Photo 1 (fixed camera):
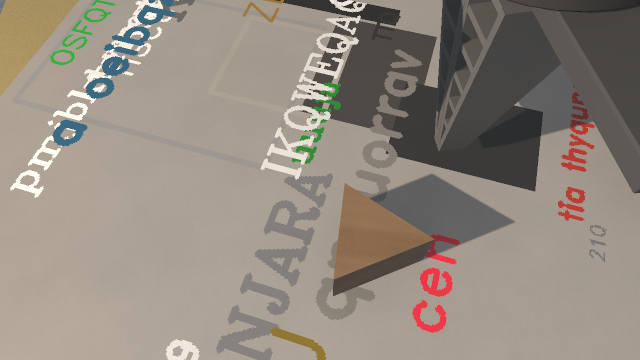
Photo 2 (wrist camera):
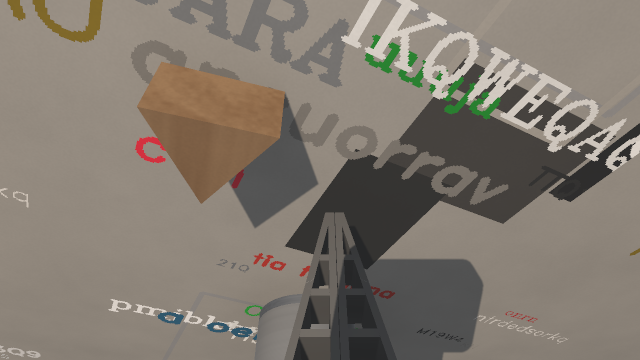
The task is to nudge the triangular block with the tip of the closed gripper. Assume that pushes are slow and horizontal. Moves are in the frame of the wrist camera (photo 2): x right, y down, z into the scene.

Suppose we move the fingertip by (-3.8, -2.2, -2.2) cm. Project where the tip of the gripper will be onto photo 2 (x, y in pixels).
(212, 159)

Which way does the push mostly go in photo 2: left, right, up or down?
left

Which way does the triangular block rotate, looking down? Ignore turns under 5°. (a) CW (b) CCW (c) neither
a

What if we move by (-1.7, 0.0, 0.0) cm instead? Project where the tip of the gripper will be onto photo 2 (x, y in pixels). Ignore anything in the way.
(286, 222)

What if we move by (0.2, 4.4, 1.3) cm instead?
(339, 330)
